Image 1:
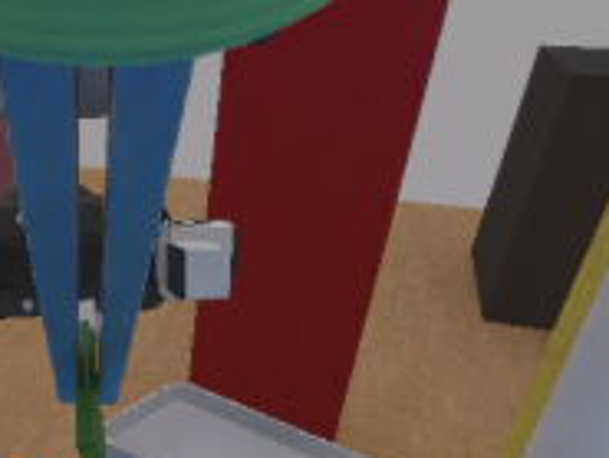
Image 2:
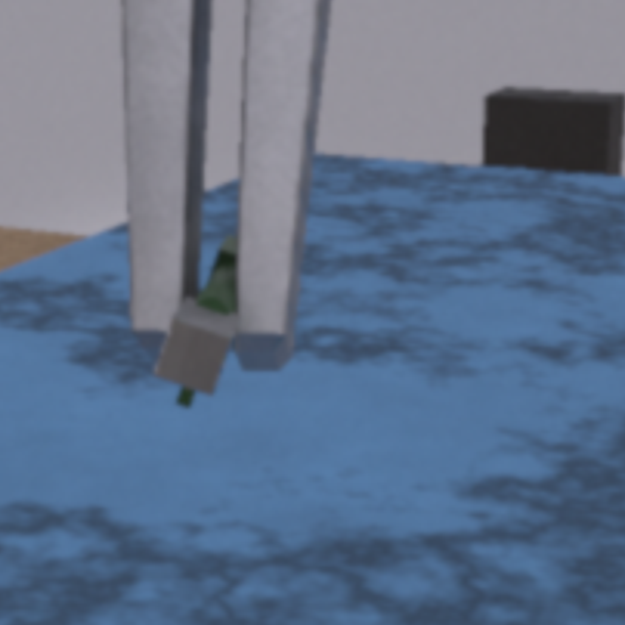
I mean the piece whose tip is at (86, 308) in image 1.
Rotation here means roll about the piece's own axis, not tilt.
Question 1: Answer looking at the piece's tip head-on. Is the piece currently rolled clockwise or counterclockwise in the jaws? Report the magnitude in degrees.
18° clockwise
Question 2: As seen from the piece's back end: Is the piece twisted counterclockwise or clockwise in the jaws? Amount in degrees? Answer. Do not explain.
18° counterclockwise
